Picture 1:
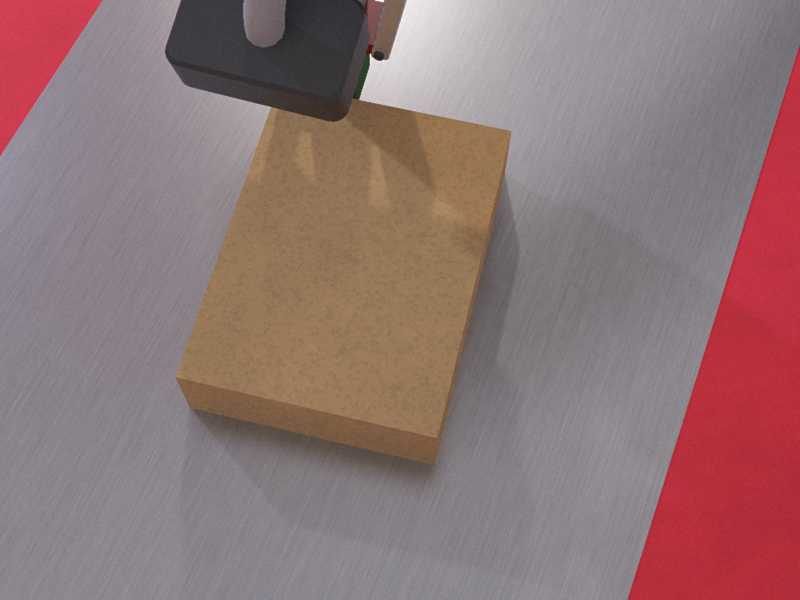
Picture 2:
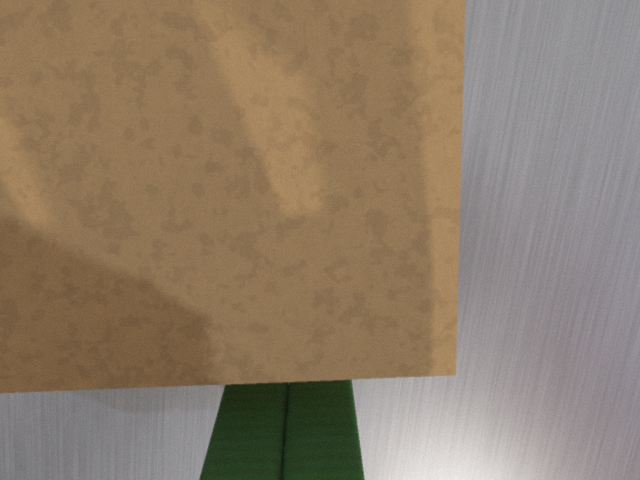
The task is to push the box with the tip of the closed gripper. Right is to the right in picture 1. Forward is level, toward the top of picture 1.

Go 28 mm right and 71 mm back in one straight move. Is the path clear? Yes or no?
No
